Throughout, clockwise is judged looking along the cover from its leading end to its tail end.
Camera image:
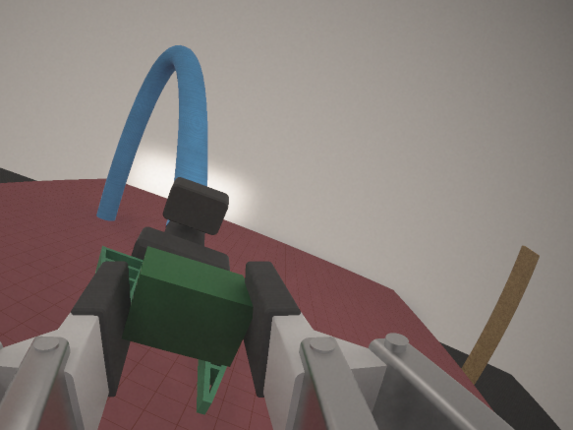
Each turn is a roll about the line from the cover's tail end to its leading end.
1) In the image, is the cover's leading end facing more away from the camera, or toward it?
Away
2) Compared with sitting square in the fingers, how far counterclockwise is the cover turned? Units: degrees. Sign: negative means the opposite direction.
18
